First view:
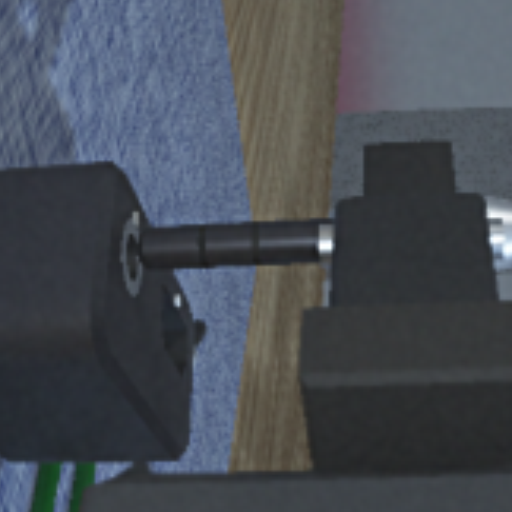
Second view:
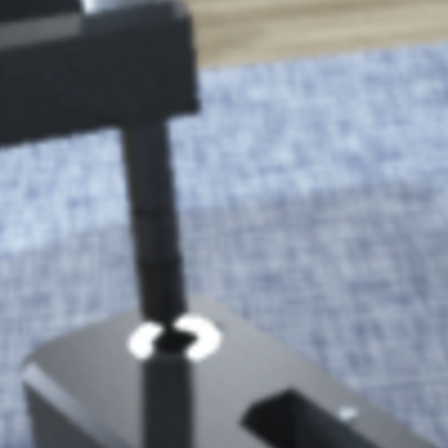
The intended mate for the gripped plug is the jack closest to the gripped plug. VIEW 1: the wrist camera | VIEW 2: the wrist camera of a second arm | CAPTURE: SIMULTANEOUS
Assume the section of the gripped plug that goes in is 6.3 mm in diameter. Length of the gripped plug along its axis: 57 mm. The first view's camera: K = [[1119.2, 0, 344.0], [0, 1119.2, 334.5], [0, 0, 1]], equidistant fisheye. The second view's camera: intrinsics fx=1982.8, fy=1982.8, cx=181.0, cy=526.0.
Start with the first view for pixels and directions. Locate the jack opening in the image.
(132, 257)
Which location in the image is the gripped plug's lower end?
(141, 249)
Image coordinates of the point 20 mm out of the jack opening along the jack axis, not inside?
(267, 250)
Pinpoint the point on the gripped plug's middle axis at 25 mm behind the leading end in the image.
(314, 241)
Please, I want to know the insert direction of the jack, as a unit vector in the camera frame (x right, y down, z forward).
[-1.00, 0.04, 0.06]
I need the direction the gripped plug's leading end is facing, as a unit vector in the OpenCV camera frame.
[-1.00, 0.04, 0.06]
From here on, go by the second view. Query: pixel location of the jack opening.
(175, 340)
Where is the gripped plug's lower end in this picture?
(165, 320)
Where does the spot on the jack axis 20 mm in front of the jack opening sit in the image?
(159, 200)
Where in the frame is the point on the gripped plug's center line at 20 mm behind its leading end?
(149, 180)
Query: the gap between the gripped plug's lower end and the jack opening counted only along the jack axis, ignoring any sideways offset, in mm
2
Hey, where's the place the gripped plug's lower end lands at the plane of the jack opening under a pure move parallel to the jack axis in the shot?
(166, 333)
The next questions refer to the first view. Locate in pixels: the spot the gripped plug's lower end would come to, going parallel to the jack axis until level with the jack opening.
(128, 249)
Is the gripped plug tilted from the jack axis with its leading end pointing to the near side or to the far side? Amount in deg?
0.0°
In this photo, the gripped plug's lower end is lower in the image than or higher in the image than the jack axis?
Higher
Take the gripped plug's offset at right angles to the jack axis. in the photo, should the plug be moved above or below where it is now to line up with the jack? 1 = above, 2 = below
2
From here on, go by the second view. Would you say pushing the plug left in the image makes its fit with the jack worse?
Yes
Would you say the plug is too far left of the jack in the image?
Yes
